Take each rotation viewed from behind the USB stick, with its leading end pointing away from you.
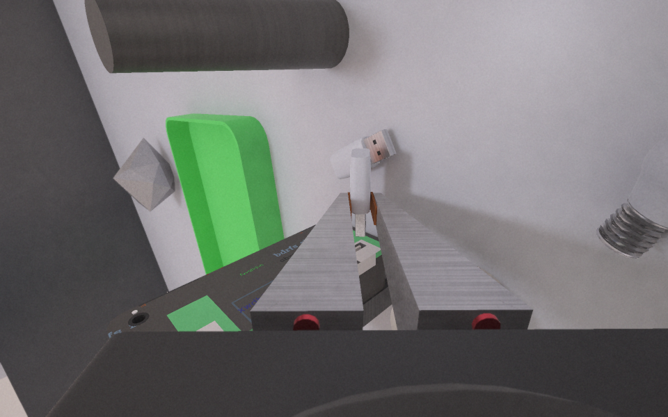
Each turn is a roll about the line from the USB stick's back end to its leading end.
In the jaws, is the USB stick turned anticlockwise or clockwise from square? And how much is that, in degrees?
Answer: 7° clockwise
